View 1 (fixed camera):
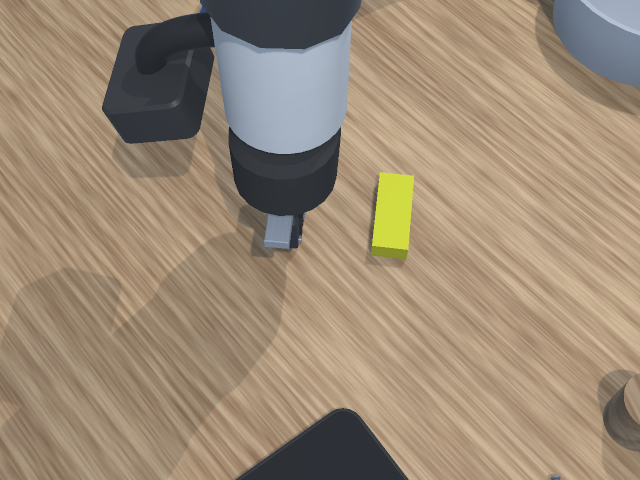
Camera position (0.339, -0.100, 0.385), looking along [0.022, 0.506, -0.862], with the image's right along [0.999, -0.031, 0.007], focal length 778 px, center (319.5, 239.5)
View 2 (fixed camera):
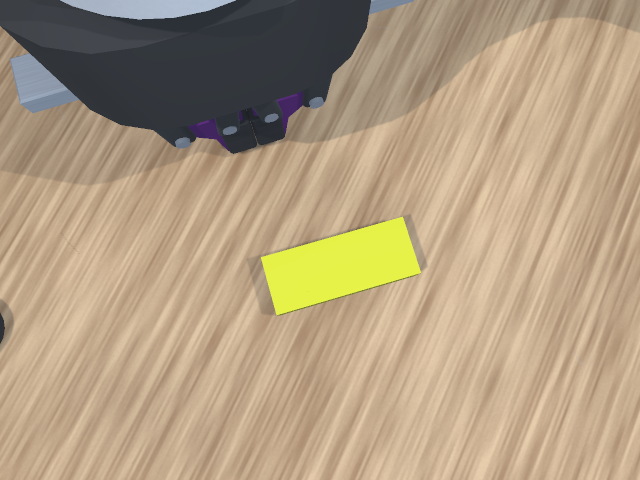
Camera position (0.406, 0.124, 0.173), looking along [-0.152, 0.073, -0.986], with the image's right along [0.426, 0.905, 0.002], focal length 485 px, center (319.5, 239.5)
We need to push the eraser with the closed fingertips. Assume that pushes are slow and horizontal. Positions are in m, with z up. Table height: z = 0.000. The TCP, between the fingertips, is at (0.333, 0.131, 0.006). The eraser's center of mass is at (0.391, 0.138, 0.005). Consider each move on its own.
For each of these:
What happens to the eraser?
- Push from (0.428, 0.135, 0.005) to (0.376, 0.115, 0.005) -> It slides, and turns clockwise by about 40° (seen from above).
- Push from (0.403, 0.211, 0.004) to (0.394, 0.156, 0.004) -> It slides along with almost no turn.
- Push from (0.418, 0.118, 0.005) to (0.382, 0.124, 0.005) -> It slides, and turns clockwise by about 40° (seen from above).
